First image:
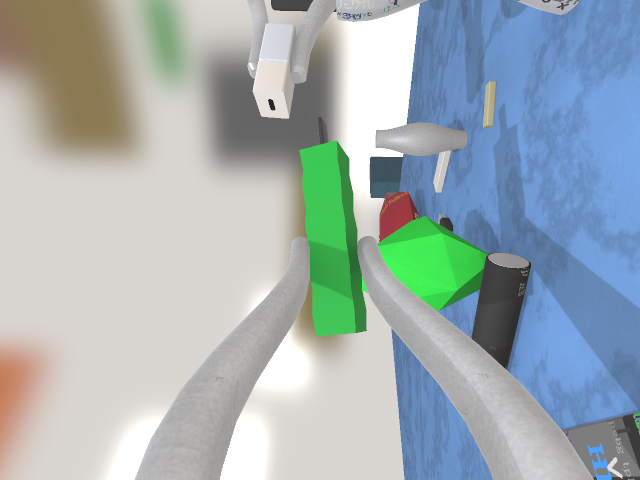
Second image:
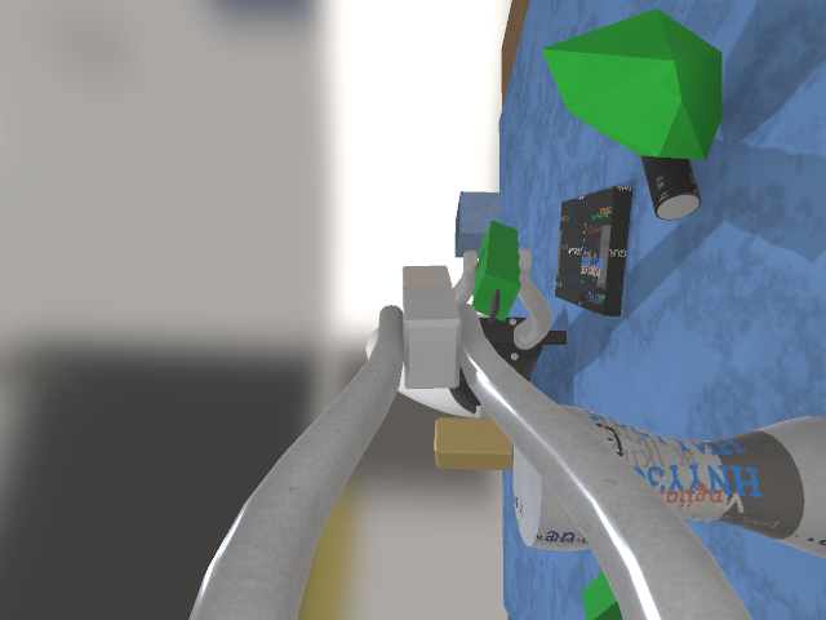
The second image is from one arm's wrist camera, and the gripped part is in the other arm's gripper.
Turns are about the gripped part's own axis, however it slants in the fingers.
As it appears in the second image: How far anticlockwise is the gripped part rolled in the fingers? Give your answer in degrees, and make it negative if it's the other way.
-21
